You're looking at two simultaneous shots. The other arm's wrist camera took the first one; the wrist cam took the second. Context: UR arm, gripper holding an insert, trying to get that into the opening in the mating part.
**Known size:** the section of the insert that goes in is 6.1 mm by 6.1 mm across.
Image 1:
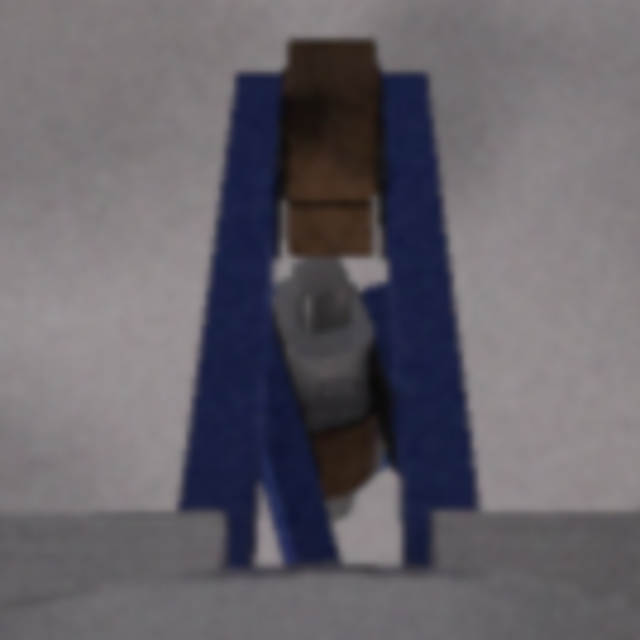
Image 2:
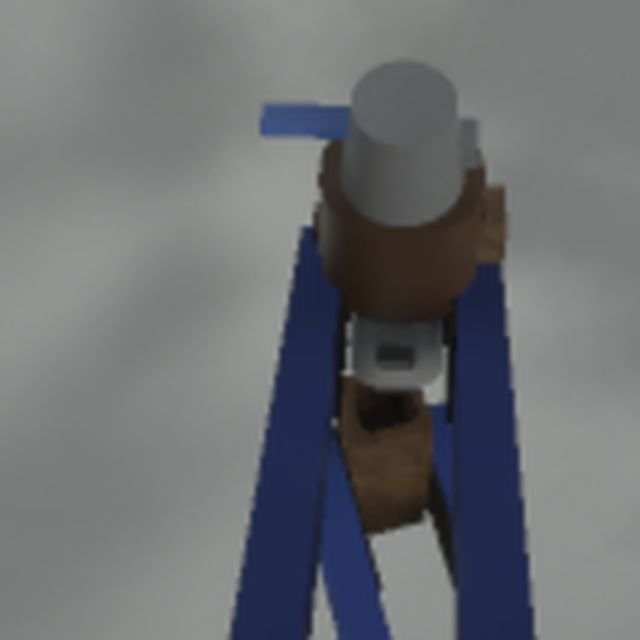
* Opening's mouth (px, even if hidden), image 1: (331, 227)
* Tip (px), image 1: (321, 274)
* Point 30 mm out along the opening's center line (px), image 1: (330, 397)
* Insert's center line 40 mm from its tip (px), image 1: (321, 478)
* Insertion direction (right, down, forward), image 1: [0.02, -0.80, -0.60]
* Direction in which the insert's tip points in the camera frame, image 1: [0.02, -0.79, -0.61]
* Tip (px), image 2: (396, 370)
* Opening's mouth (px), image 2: (384, 403)
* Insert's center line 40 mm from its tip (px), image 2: (404, 121)
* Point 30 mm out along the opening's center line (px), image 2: (388, 242)
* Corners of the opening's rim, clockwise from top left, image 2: (347, 385), (403, 372), (421, 420), (363, 435)
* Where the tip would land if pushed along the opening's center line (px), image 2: (394, 404)
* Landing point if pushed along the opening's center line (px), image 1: (321, 230)
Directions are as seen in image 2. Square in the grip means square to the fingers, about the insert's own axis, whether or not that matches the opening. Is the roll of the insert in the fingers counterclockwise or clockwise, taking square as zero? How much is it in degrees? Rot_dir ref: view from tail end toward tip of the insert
0 degrees
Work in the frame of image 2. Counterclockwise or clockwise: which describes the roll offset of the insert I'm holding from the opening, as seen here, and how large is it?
Clockwise, 19°.
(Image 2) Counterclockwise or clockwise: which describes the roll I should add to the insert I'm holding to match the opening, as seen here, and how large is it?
Counterclockwise, 19°.
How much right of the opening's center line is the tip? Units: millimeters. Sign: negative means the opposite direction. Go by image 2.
1.2
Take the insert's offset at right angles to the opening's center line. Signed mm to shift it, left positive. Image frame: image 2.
1.2 mm
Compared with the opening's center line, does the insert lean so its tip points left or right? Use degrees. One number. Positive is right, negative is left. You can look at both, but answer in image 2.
0
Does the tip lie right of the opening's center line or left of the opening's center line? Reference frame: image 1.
Left
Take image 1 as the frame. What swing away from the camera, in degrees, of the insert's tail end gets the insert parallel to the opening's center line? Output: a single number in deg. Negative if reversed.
-1
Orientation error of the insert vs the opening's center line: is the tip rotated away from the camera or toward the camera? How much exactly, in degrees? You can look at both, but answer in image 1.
Toward, 1 degree
